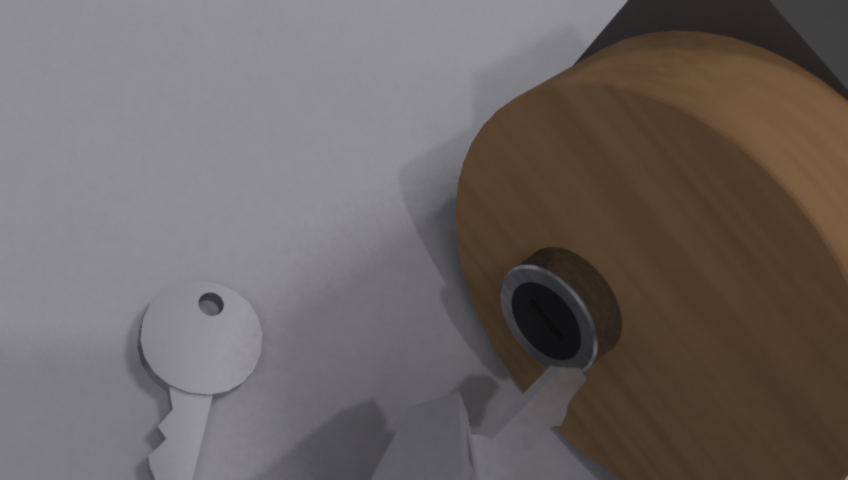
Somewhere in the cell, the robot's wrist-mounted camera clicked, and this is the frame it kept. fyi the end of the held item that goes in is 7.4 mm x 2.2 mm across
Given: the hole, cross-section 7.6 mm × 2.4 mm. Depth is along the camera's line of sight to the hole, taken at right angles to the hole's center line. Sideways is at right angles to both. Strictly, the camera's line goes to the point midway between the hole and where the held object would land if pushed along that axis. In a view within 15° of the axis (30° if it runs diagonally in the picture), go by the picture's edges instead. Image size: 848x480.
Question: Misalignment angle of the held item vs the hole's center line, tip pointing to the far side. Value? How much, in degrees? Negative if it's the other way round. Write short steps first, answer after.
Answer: Tip at (578,373)
20 mm back along its center line: (491,465)
If it were straight, that would be at (486,449)
The difference has a component of 7.0 px to the far side
At about 3.66 px/mm, that's 7.0 / 3.66 = 1.9 mm
Its tail end leans asin(1.9 / 20) = 5° that way, so its tip points to the near side
=> -5

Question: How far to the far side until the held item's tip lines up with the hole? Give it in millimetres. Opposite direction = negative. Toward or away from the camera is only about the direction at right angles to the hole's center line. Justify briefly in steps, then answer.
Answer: Tip at (578,373), hole at (545,321)
Gap along the axis ≈ 2.3 mm
Pushed straight in, it lands at (587,365)
Its miss has a component of 5.4 px to the near side
Scale that way ≈ 4.05 px/mm
Offset = 5.4 / 4.05 = 1.3 mm
=> +1.3

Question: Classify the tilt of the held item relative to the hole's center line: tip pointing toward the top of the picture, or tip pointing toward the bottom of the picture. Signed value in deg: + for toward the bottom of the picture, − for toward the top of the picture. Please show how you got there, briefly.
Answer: Tip at (578,373)
20 mm back along its center line: (491,465)
If it were straight, that would be at (486,449)
The difference has a component of 16.1 px toward the bottom of the picture
At about 7.52 px/mm, that's 16.1 / 7.52 = 2.1 mm
Its tail end leans asin(2.1 / 20) = 6° that way, so its tip points toward the top of the picture
=> -6

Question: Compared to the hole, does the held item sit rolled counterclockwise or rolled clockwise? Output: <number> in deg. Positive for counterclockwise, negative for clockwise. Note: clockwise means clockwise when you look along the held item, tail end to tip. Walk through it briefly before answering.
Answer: Across its tip, its midline runs from (575,367) to (581,379)
Matched to the hole, that would run from (572,367) to (583,379)
So it's rolled about 30° clockwise
=> -30

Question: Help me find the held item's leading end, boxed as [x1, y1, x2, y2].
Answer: [569, 366, 586, 380]

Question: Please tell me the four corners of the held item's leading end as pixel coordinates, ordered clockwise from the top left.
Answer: (569,366), (580,368), (586,380), (575,378)

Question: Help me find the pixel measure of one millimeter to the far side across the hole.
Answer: 4.0

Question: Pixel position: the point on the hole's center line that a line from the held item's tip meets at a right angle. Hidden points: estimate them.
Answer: (535,329)
